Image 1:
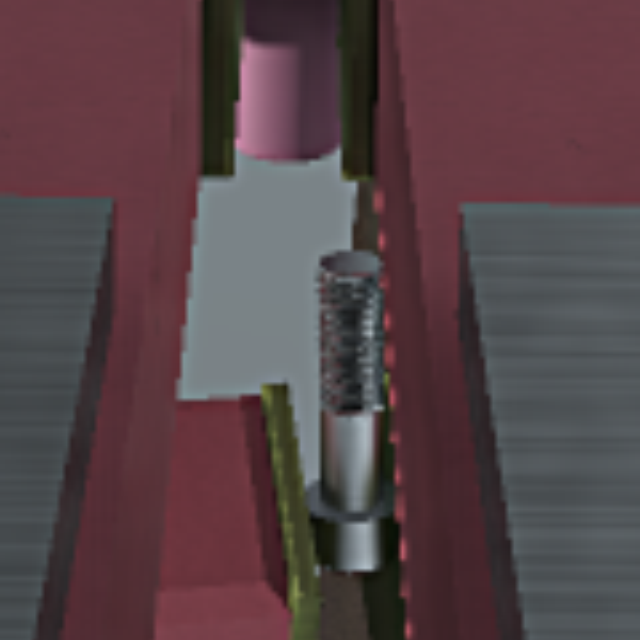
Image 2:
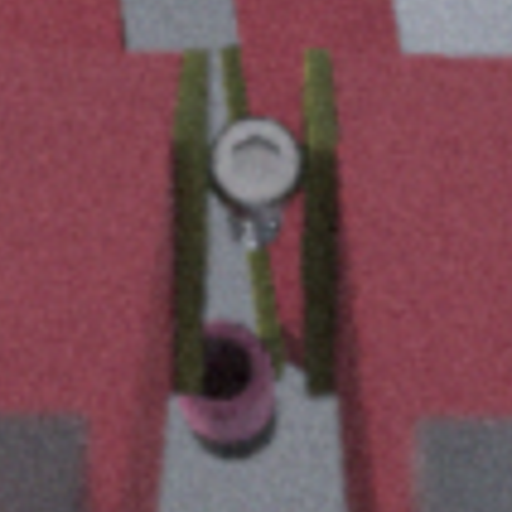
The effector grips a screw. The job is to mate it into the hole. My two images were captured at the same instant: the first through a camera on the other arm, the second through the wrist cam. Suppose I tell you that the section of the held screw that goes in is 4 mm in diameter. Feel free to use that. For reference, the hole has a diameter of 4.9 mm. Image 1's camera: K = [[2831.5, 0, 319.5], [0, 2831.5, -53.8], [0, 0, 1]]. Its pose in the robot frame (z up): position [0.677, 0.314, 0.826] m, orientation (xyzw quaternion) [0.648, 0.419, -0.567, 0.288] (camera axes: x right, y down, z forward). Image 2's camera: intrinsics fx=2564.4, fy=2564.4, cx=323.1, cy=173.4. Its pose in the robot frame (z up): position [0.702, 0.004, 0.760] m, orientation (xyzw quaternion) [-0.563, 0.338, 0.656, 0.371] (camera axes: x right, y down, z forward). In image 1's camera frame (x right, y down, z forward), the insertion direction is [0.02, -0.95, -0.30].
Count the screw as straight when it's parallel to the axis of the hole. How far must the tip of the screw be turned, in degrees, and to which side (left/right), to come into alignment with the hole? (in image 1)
1.9 degrees, right
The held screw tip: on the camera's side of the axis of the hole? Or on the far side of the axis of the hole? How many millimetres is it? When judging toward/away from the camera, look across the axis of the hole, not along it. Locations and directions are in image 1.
Camera's side, 9 mm
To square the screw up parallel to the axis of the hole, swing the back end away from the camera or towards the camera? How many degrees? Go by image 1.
Towards, 1.1°
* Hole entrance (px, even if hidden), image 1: x=286, y=143
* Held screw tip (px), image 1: x=350, y=263
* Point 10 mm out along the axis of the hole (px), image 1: x=283, y=289
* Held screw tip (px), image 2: x=255, y=223
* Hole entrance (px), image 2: x=220, y=368
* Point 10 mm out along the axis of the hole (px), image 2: x=213, y=344
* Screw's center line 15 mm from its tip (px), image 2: x=255, y=176
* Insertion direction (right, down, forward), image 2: [0.01, 0.24, 0.97]
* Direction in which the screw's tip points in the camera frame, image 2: [-0.03, 0.22, 0.97]
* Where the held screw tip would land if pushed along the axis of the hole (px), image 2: x=256, y=235
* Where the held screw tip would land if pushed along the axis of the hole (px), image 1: x=352, y=202
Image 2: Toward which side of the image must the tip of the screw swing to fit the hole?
Right
